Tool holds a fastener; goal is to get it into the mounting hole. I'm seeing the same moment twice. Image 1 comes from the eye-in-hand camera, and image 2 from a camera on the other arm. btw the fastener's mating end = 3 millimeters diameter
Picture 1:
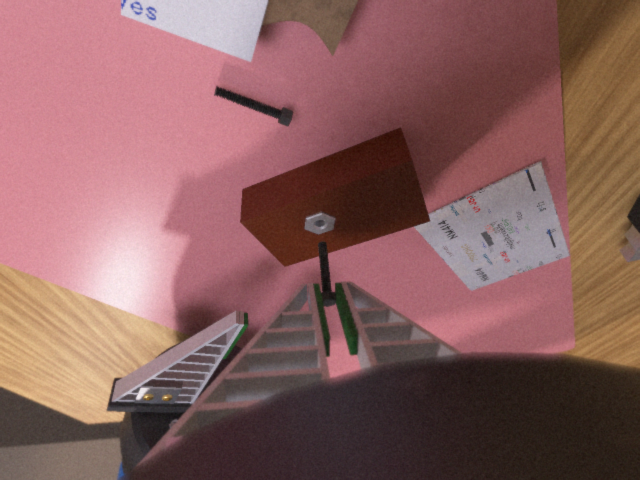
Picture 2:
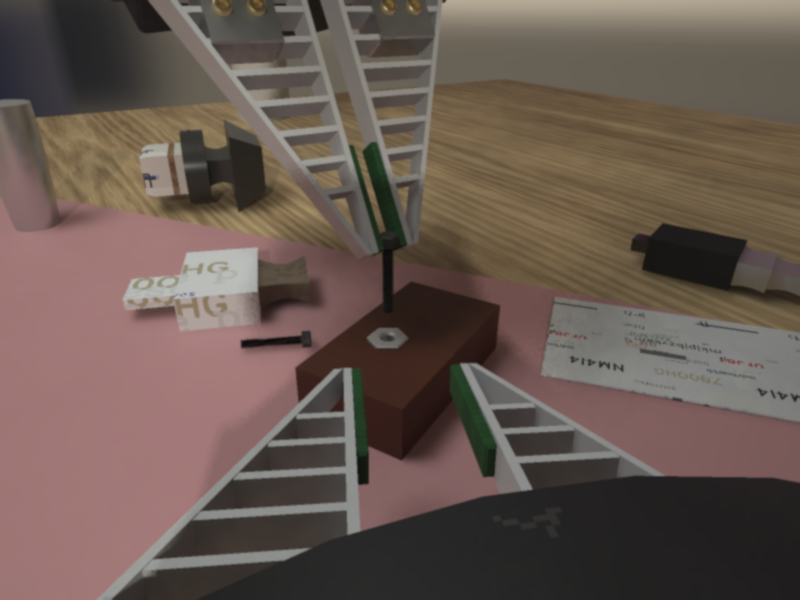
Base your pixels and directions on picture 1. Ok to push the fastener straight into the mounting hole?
Yes. It's lined up and straight, so slide it straight in.
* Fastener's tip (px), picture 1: [322, 243]
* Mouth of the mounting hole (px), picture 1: [320, 224]
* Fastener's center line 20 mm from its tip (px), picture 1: [327, 297]
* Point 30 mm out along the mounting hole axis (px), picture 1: [328, 302]
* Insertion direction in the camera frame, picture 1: [-0.08, -0.80, 0.60]
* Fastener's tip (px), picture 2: [388, 311]
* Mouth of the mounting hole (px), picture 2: [387, 336]
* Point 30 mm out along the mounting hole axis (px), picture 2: [387, 235]
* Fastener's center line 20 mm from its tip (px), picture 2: [387, 242]
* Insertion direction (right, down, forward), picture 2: [-0.01, 0.88, 0.47]
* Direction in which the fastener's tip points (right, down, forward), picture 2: [0.00, 0.88, 0.47]
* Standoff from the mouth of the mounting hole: 8.1 mm
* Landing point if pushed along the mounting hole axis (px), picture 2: [388, 336]
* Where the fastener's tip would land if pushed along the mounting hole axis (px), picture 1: [320, 224]
